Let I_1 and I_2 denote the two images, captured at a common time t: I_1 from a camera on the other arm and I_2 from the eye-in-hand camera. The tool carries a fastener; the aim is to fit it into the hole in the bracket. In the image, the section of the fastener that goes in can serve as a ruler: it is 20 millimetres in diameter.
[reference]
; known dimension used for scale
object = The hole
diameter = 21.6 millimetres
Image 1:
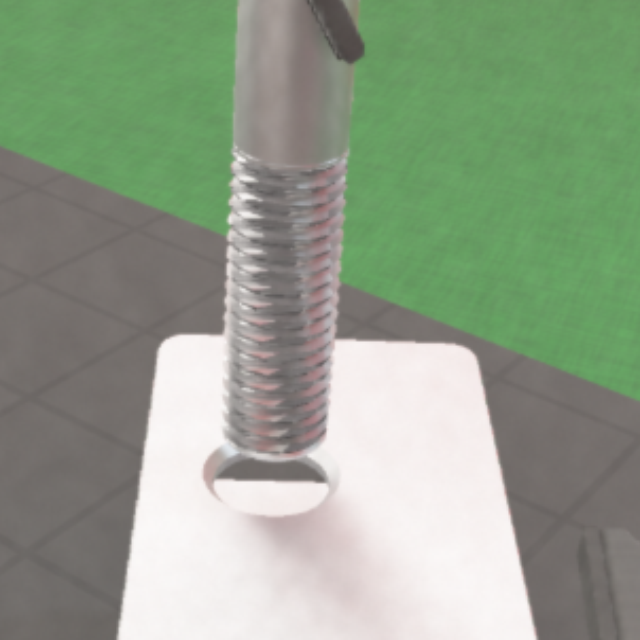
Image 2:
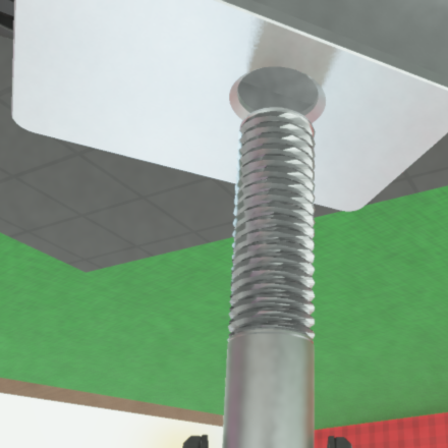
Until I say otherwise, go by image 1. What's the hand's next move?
It's lined up and straight, so guide it straight in.
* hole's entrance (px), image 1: (271, 473)
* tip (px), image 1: (274, 432)
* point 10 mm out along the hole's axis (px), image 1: (274, 427)
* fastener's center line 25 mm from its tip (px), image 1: (281, 313)
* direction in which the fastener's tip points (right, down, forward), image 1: [-0.08, 0.90, 0.42]
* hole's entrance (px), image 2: (277, 101)
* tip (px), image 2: (276, 130)
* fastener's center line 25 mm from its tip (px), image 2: (274, 215)
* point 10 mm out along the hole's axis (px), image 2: (276, 133)
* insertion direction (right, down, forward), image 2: [0.00, -0.94, 0.35]
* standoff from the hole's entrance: 9.0 mm
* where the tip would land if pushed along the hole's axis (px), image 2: (277, 101)
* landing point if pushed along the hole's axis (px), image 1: (271, 473)
